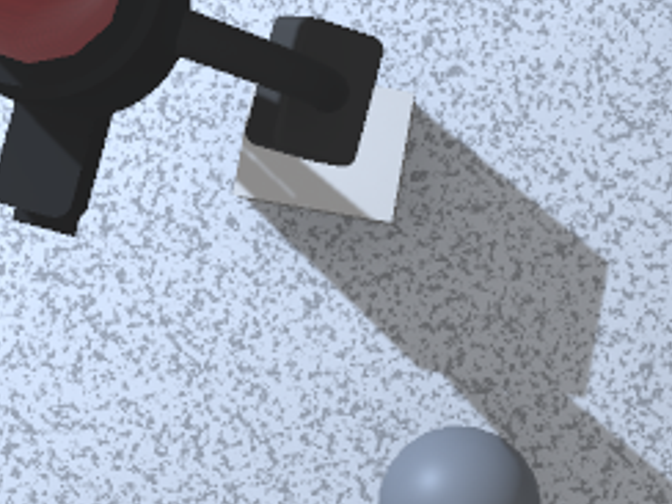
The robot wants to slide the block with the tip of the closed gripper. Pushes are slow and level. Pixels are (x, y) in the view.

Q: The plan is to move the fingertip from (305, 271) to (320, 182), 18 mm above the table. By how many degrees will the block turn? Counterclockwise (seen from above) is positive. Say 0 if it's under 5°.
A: 0
